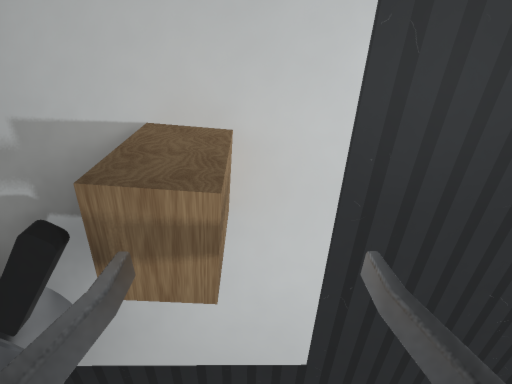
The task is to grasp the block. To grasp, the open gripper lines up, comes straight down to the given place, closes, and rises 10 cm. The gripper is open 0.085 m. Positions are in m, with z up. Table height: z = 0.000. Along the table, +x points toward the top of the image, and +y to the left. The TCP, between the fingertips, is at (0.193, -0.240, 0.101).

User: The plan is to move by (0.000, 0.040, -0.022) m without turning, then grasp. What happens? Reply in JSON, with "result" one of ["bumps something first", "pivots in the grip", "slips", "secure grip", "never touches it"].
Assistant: {"result": "secure grip"}

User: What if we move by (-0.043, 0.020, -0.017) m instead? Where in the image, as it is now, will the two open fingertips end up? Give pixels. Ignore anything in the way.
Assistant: (124, 304) and (296, 303)

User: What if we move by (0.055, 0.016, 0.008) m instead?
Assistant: (6, 118) and (353, 121)

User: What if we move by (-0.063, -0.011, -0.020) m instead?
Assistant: (192, 324) and (349, 323)

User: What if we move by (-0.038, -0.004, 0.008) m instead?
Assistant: (156, 347) and (363, 346)

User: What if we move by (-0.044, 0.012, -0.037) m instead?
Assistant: (153, 275) and (304, 275)

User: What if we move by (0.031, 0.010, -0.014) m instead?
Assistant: (101, 170) and (338, 171)
